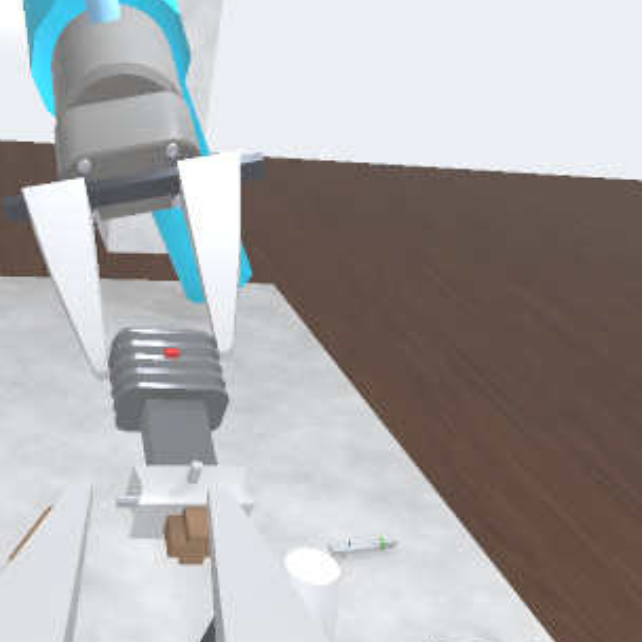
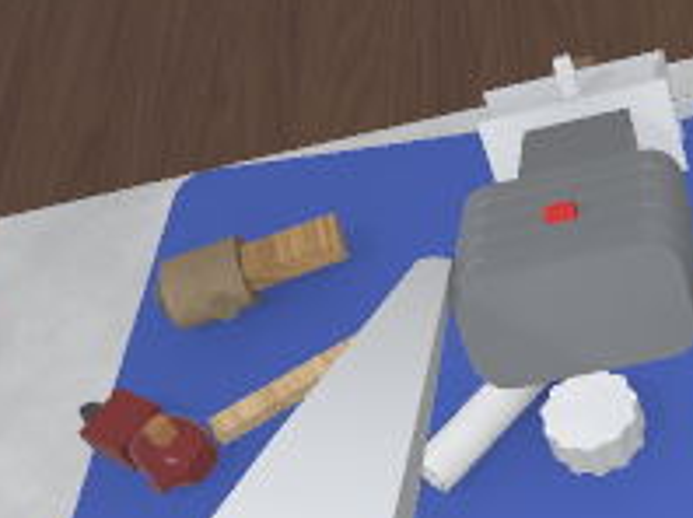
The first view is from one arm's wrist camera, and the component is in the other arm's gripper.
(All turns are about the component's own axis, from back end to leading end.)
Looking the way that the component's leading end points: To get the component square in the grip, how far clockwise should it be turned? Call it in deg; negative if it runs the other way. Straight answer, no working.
16.4
